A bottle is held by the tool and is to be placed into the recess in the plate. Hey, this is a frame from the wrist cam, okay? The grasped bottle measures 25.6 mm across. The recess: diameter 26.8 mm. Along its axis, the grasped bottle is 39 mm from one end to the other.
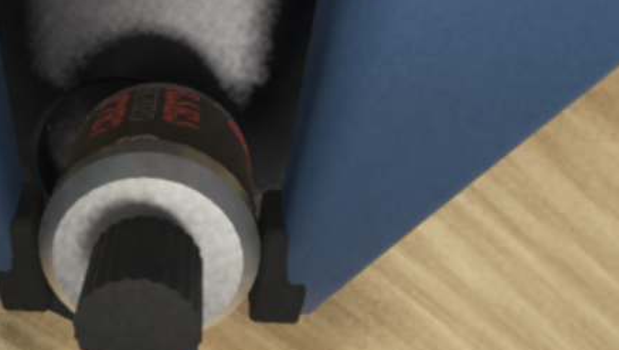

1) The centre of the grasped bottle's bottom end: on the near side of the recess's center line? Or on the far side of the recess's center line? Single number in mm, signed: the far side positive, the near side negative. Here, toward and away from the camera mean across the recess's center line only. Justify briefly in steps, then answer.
Leading end at (160, 165), recess at (120, 168)
Gap along the axis ≈ 5.7 mm
Pushed straight in, it lands at (162, 150)
Its miss has a component of 25.6 px to the near side
Scale that way ≈ 5.97 px/mm
Offset = 25.6 / 5.97 = 4.3 mm
Answer: -4.3
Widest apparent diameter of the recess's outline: 170 px
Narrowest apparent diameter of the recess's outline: 156 px
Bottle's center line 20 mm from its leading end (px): (150, 234)
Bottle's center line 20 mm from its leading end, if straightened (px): (152, 233)
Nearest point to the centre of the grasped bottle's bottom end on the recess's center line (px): (116, 183)
